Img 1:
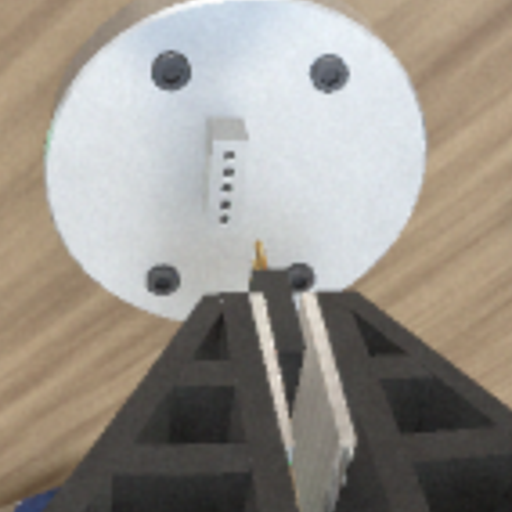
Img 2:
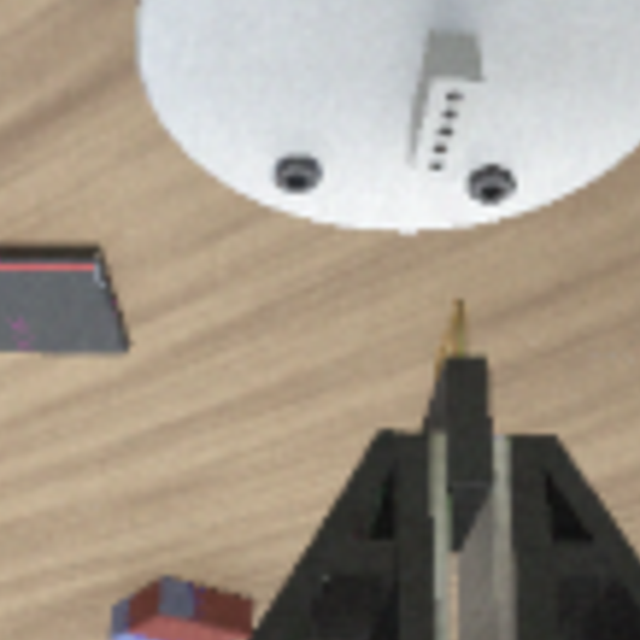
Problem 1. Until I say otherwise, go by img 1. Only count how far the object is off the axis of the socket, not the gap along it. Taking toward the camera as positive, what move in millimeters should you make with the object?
-2 mm
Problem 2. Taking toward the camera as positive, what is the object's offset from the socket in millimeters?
2 mm
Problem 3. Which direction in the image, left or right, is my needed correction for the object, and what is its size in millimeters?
Left, 1 mm
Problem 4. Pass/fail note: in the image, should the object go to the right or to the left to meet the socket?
To the left
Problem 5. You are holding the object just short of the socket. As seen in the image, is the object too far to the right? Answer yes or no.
Yes
